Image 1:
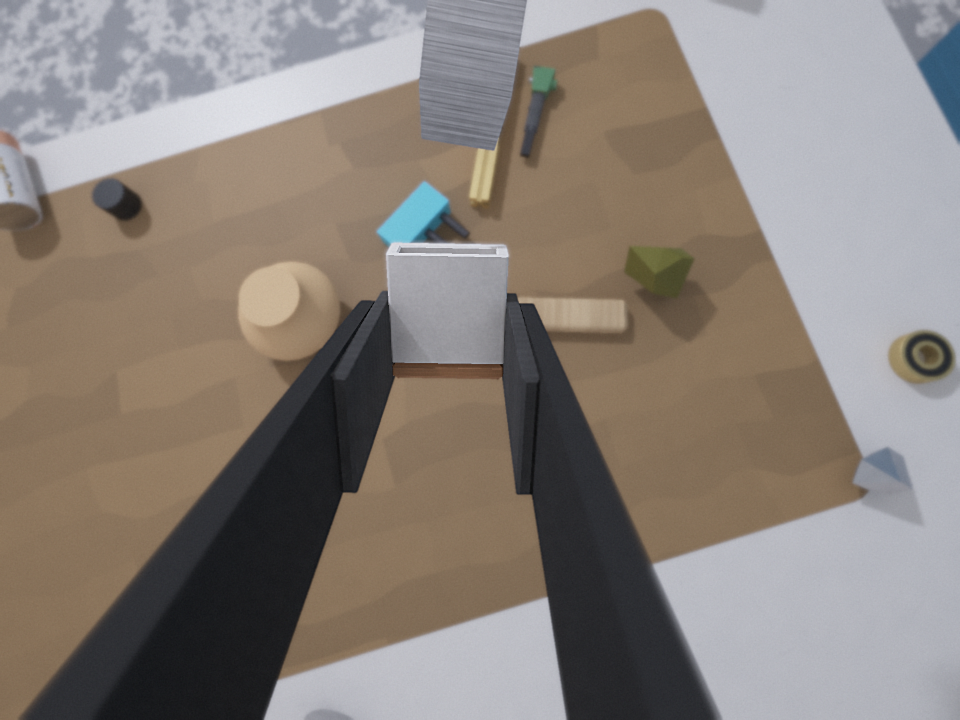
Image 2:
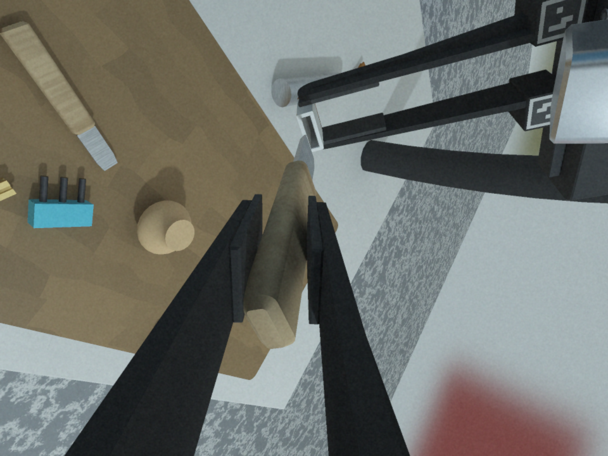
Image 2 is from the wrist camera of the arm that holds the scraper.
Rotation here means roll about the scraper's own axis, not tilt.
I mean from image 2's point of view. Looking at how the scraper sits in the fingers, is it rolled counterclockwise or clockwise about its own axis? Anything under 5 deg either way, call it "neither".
Counterclockwise
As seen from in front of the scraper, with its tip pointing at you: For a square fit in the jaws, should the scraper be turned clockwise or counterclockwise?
Counterclockwise
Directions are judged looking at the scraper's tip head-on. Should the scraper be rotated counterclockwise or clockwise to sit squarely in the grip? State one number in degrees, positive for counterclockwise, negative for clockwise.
20.2
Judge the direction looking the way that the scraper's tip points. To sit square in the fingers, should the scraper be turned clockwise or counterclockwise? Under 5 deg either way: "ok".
Clockwise
